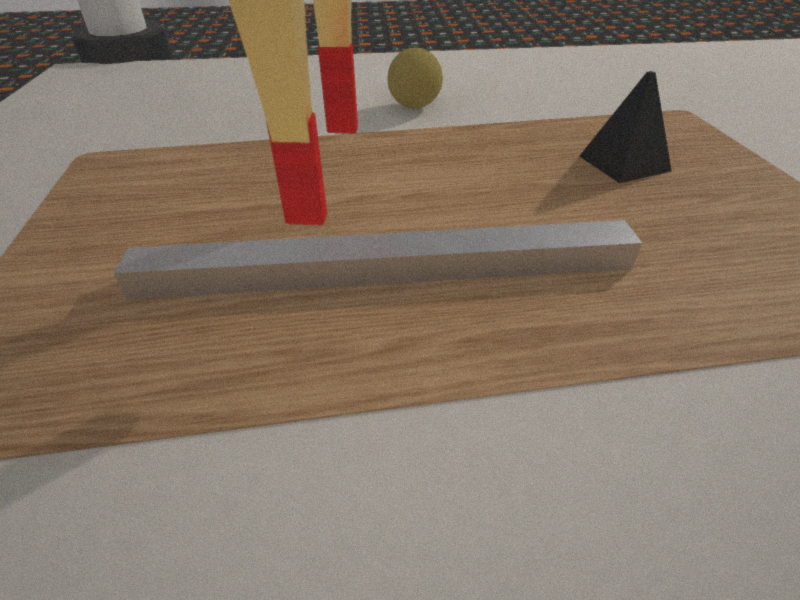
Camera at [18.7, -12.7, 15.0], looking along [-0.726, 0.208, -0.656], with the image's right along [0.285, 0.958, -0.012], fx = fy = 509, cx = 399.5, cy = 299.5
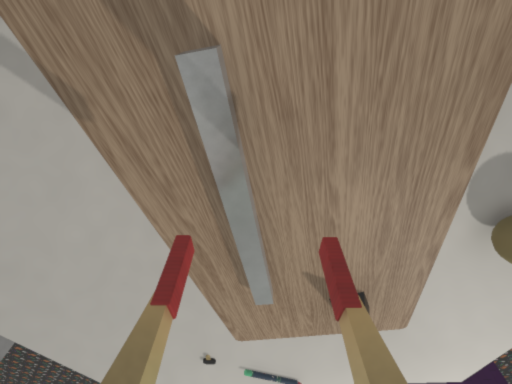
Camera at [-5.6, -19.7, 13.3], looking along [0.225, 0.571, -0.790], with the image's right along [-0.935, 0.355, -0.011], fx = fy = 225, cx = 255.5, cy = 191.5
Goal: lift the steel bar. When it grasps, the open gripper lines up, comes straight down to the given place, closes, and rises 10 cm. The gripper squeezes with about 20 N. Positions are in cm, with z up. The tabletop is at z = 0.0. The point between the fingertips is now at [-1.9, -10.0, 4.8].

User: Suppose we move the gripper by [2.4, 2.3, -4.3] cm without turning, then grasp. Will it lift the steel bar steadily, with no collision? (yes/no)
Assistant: yes

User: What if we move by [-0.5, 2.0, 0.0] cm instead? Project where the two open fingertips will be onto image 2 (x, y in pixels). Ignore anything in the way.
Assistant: [216, 260] and [333, 262]

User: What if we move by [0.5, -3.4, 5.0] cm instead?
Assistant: [90, 304] and [316, 307]
